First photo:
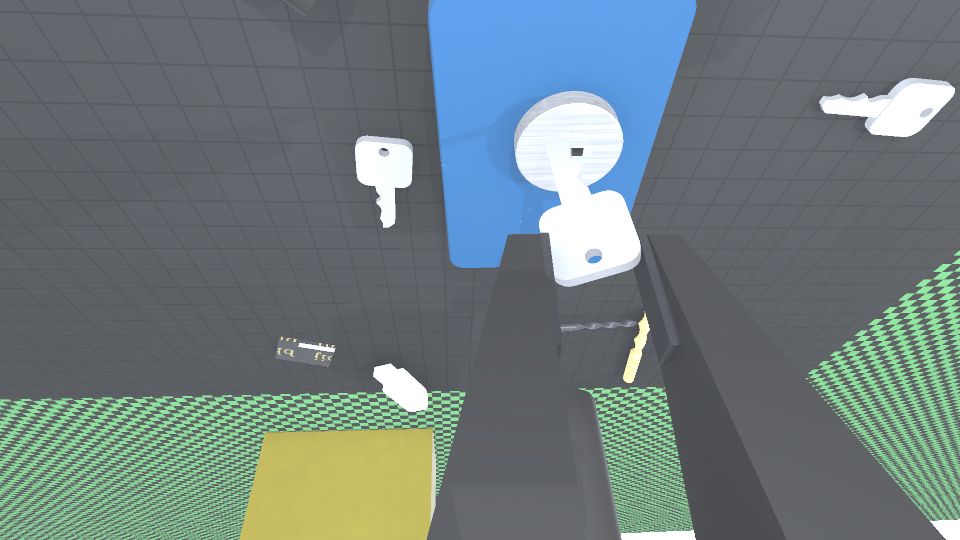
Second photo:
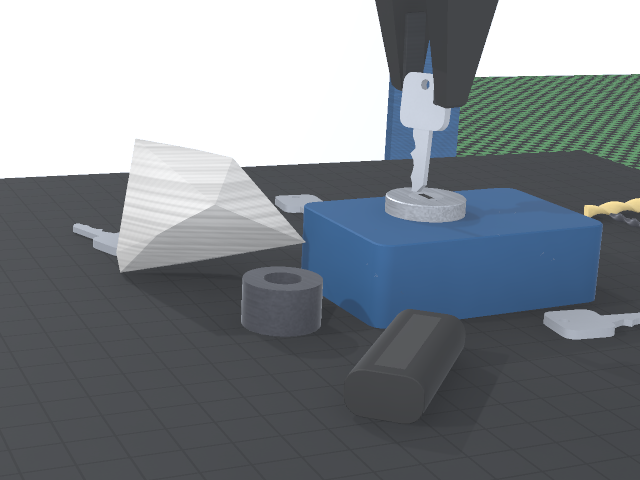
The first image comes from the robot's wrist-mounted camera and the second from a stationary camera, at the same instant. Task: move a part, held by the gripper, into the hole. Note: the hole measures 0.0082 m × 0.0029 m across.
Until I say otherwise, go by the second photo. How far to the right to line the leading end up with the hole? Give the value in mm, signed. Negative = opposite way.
4.0
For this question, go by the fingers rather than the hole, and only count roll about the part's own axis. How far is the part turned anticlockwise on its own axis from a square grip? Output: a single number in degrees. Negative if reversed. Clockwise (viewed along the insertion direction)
20
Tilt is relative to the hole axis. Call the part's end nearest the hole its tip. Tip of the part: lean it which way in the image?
Right
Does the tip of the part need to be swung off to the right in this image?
Yes.
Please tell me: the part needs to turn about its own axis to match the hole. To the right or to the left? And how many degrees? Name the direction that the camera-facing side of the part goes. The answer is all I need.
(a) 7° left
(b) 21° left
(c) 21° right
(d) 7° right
b
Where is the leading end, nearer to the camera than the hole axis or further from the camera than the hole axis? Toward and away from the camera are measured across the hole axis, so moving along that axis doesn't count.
Nearer
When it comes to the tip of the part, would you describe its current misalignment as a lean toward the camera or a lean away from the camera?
Toward
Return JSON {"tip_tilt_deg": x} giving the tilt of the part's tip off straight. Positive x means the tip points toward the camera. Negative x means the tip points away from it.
{"tip_tilt_deg": 7}
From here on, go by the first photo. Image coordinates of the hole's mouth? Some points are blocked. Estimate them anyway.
(569, 152)
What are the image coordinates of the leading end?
(558, 137)
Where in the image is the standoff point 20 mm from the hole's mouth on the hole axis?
(580, 199)
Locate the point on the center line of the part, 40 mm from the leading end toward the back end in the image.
(594, 257)
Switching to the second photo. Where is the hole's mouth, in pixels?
(426, 196)
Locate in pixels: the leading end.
(415, 191)
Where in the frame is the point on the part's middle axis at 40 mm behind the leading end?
(427, 86)
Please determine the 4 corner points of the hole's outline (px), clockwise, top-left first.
(417, 194), (423, 193), (434, 198), (428, 199)
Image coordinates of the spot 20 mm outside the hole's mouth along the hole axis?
(429, 145)
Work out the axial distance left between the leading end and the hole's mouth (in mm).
3.6 mm
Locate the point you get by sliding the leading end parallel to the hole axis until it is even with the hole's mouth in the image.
(415, 200)
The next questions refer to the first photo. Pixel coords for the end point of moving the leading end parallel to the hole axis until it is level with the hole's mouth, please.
(556, 129)
